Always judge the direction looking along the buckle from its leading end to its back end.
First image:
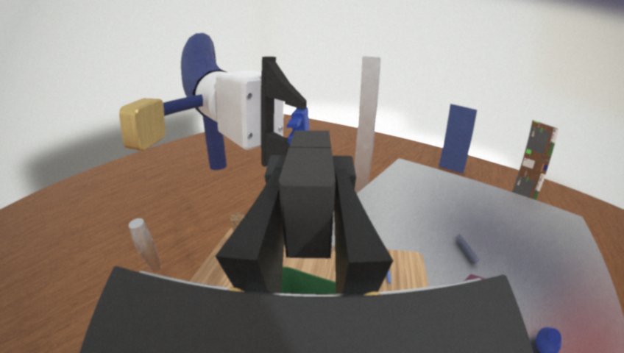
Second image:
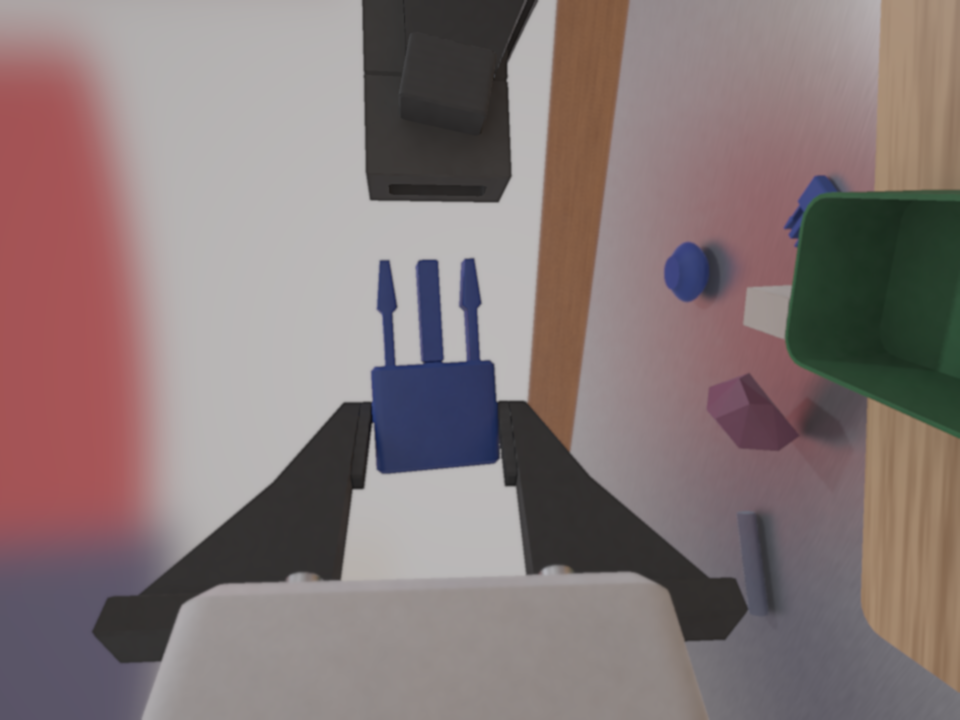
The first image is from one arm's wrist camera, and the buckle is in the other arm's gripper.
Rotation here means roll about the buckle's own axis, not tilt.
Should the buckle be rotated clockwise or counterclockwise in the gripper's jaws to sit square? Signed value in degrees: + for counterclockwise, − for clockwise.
-7
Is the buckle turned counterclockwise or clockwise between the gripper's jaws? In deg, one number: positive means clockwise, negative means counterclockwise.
-7
